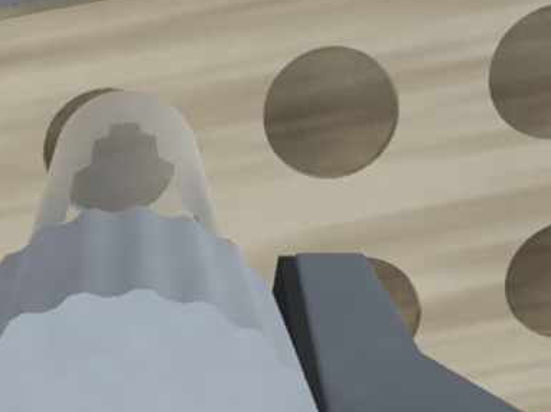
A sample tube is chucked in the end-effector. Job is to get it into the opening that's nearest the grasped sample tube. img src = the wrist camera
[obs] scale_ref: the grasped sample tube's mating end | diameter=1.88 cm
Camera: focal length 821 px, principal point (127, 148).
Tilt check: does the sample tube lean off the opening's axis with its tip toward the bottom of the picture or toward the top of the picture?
up

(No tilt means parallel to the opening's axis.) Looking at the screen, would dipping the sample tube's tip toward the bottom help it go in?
Yes

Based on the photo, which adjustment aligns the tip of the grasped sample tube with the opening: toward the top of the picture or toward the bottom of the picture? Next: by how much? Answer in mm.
4.1 mm down

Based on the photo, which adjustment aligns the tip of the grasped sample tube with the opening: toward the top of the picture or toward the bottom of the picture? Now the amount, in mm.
4.1 mm down
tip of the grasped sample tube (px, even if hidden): (126, 157)
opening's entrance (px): (110, 154)
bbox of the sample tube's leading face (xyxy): [63, 95, 190, 217]
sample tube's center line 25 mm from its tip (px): (126, 228)
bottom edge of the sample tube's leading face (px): (126, 217)
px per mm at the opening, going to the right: 6.5
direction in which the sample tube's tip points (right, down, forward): [0.00, -0.28, 0.96]

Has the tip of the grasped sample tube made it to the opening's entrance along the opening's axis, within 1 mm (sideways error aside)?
no
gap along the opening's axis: 17.4 mm
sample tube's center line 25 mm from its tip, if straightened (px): (126, 221)
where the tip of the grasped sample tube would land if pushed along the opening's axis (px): (126, 128)
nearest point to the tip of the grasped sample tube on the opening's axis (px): (107, 187)
